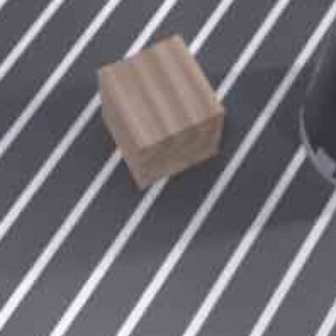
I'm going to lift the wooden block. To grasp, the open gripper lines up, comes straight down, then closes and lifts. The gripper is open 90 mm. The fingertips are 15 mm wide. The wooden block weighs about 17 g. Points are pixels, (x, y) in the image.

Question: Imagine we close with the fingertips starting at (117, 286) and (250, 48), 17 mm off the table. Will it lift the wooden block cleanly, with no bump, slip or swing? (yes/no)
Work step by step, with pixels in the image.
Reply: Way in: clear.
The fingers overlap it by 17 mm from their tips.
They meet a corner or a slope.
That's too steep for friction to hold.
Answer: no
